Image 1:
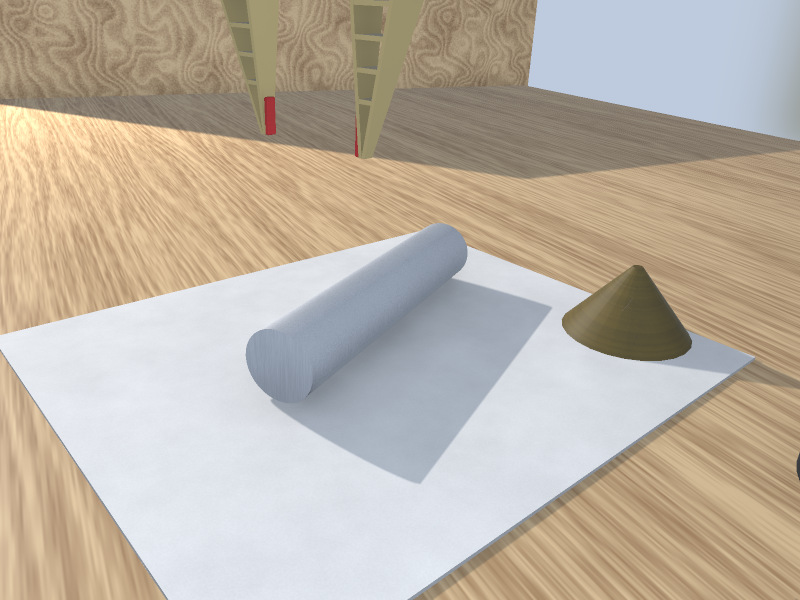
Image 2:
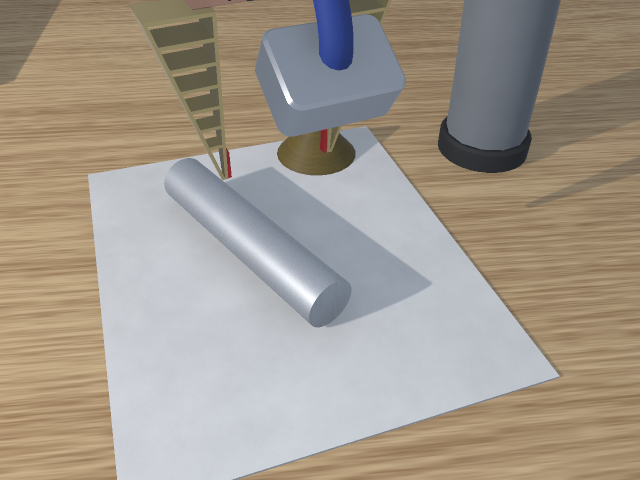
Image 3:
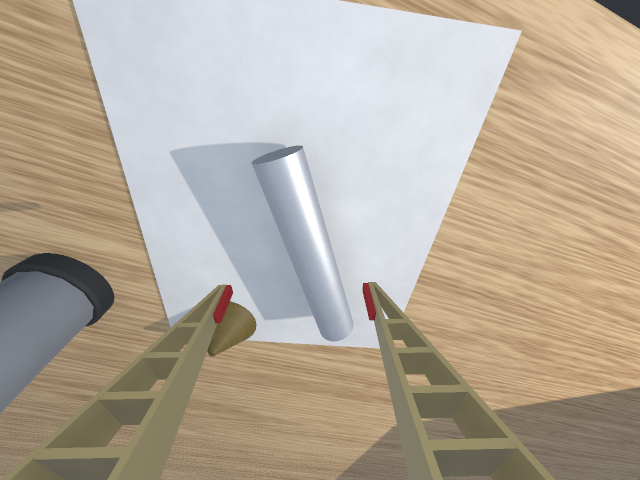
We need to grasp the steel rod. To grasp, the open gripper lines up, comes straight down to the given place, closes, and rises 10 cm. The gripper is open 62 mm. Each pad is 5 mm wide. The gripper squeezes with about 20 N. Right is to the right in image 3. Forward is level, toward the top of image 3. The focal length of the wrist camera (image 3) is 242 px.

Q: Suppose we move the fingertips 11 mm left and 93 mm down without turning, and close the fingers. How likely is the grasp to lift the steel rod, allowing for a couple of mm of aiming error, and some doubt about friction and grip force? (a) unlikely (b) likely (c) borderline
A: a

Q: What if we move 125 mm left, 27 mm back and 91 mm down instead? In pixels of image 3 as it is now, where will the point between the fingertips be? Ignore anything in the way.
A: (159, 239)

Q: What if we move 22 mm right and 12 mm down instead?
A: (342, 271)
